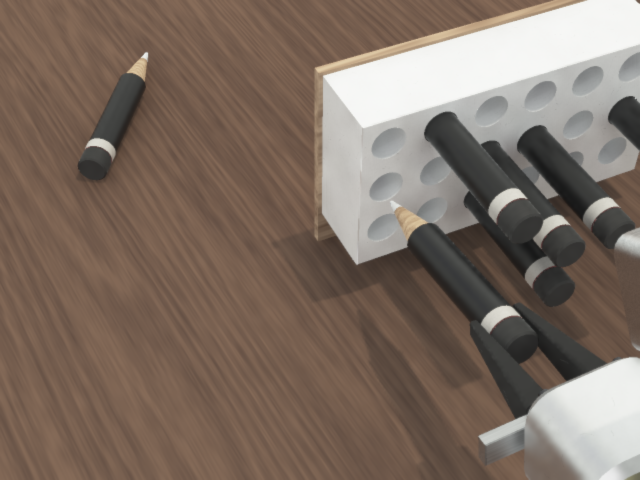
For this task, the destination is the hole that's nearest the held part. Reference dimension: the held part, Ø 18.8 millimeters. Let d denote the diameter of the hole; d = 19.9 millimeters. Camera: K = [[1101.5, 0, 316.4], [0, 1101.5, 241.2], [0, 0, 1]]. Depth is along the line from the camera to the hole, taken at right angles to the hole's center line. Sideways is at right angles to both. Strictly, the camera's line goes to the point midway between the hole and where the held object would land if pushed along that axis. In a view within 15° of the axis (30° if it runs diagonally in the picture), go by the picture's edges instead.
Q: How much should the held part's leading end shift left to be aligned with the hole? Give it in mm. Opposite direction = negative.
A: -2.4
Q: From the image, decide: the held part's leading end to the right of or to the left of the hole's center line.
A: left
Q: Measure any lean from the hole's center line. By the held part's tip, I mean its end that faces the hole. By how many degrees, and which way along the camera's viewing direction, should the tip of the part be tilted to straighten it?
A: 8° toward the camera
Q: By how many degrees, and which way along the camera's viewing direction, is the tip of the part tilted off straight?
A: 8° away from the camera
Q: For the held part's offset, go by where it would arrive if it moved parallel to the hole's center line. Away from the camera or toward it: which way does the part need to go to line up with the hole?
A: away
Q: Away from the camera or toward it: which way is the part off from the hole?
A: toward
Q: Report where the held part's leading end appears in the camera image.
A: (391, 202)
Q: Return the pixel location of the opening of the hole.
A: (386, 187)
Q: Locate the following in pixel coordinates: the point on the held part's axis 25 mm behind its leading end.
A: (414, 228)
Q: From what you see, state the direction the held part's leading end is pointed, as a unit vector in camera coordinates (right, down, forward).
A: [-0.41, -0.54, 0.73]
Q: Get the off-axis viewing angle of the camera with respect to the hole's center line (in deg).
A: 51 degrees
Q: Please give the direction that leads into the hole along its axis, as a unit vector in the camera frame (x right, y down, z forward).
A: [-0.42, -0.65, 0.63]
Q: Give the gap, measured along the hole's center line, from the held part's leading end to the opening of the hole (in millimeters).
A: 13.9 mm
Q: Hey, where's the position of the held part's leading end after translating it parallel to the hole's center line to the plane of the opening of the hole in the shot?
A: (379, 185)
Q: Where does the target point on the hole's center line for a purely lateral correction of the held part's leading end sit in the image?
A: (398, 203)
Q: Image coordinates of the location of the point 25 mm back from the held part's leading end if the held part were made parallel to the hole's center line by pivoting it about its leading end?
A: (414, 233)
